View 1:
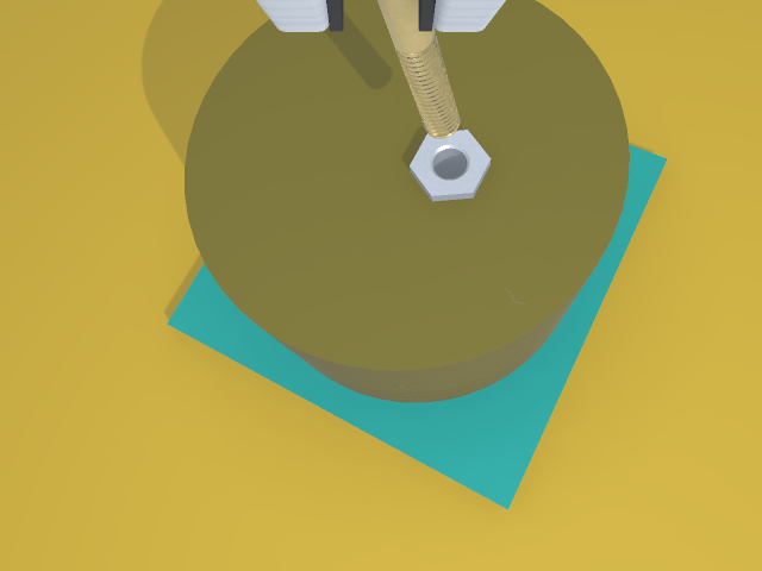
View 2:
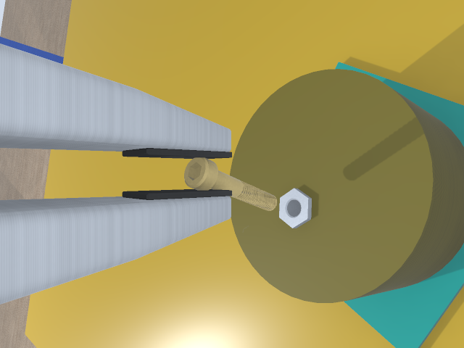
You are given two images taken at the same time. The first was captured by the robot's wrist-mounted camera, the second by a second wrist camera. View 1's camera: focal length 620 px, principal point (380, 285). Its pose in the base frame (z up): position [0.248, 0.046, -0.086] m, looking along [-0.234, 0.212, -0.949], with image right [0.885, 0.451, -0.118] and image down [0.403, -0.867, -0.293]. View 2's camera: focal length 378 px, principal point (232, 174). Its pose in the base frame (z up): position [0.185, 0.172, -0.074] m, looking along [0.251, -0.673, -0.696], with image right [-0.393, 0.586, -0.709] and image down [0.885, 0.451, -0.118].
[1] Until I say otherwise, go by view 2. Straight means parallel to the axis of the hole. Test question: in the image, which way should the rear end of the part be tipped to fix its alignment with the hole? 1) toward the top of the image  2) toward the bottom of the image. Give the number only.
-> 2

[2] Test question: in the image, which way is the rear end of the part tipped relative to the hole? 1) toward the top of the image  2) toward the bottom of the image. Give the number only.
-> 1

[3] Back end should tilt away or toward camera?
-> away

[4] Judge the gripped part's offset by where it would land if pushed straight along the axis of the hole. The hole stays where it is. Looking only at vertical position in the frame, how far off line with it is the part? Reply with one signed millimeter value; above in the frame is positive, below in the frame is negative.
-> +1 mm
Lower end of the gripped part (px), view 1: (442, 124)
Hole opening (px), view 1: (449, 162)
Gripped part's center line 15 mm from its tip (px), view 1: (422, 62)
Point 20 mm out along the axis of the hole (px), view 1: (448, 100)
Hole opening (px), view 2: (293, 208)
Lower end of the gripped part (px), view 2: (270, 203)
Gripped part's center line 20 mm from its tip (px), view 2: (235, 188)
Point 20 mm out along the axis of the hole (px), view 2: (258, 204)
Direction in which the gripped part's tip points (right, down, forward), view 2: [0.62, 0.28, 0.73]
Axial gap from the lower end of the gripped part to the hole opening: 13 mm
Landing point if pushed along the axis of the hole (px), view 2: (293, 205)
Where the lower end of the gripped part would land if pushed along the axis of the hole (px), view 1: (444, 163)
